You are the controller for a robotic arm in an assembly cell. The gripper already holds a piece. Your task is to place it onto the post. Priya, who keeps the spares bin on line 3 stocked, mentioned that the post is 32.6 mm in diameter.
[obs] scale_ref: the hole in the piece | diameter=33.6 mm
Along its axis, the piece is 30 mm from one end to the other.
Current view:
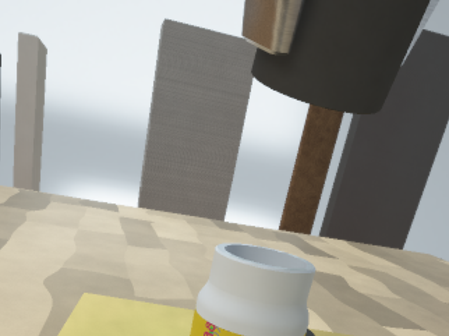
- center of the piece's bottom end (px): (315, 89)
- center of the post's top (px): (265, 255)
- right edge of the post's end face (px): (314, 266)
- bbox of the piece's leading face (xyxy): [251, 67, 380, 114]
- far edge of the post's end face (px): (267, 247)
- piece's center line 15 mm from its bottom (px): (337, 26)
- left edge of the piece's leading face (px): (251, 70)
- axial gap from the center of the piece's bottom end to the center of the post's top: 48.2 mm
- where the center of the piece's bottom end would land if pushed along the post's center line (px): (273, 258)

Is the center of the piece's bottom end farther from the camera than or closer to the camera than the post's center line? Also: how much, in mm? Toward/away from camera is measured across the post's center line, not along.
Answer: Unclear from this view: somewhere between 4.0 mm closer and 7.0 mm farther. I'd look again from closer, or from another side.

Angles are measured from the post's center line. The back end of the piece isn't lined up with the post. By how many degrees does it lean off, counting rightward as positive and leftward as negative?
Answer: +5.8°

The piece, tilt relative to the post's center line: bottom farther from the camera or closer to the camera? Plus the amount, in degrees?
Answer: farther, 18.9°

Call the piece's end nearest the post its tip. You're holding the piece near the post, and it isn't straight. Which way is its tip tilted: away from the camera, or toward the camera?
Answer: away
